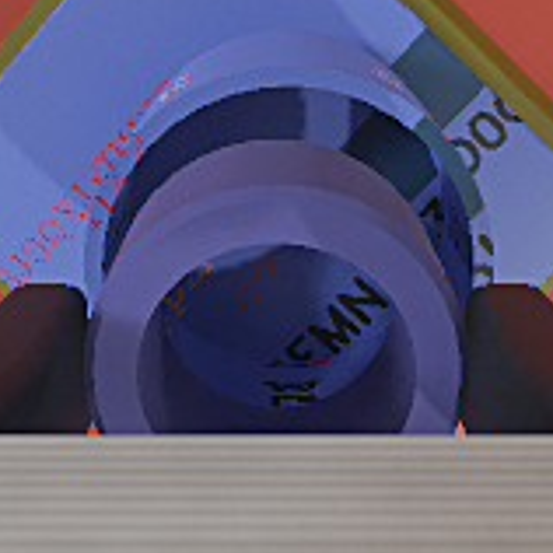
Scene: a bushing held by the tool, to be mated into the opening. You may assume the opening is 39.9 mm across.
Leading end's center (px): [276, 300]
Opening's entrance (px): [288, 273]
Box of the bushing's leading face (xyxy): [114, 140, 437, 446]
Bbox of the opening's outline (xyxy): [102, 86, 473, 442]
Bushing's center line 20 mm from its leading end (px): [276, 370]
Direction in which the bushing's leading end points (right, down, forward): [0.00, -0.33, 0.94]
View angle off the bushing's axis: 18°
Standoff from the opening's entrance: 2.5 mm
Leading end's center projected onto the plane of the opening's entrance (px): [276, 293]
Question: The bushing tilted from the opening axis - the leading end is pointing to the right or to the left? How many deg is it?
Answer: 0°
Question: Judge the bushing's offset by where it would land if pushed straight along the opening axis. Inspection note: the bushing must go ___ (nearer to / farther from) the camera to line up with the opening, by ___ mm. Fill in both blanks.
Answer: Nearer to, 2.1 mm
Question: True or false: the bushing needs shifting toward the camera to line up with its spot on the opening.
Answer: True
